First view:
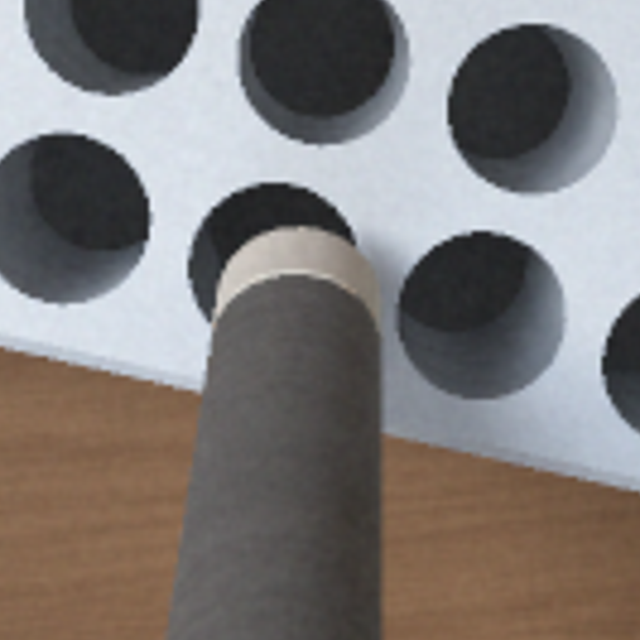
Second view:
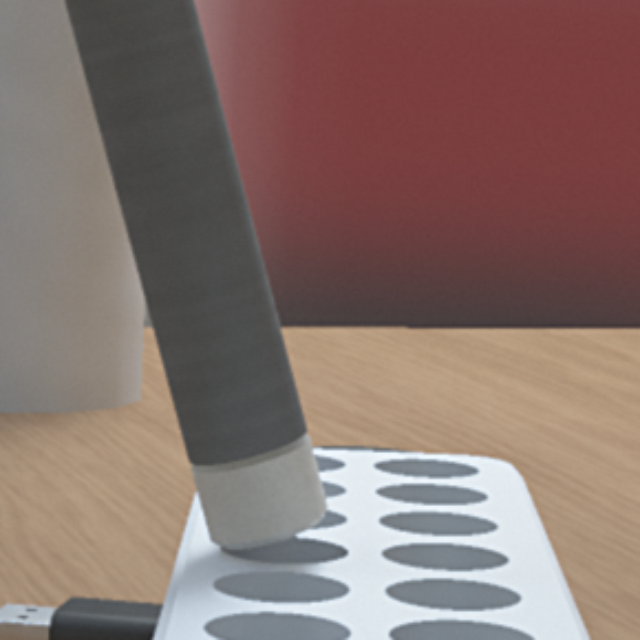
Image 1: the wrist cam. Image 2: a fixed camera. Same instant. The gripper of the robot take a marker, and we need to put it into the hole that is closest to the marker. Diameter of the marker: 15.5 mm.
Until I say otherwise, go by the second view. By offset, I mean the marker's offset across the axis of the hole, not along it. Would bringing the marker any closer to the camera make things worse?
Yes
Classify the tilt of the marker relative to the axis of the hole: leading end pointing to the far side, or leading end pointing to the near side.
far side
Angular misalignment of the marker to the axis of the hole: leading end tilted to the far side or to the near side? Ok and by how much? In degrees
2° to the far side
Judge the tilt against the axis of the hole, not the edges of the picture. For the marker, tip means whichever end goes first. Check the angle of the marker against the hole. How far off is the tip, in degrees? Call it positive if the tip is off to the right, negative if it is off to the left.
+17°
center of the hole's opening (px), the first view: [274, 267]
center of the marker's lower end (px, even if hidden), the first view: [299, 297]
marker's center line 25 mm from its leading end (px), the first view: [290, 426]
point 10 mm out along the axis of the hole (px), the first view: [272, 282]
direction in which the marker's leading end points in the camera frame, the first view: [-0.03, -0.40, 0.92]
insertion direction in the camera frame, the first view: [-0.06, -0.11, 0.99]
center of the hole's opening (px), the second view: [284, 549]
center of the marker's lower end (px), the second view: [271, 530]
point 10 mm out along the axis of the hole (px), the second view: [288, 472]
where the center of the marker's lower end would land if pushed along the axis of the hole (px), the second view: [269, 554]
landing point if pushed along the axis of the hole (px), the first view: [299, 293]
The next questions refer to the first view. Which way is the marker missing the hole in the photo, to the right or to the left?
It's missing it to the right.
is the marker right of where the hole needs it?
yes
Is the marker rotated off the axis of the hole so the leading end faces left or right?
right
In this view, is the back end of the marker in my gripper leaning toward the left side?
Yes
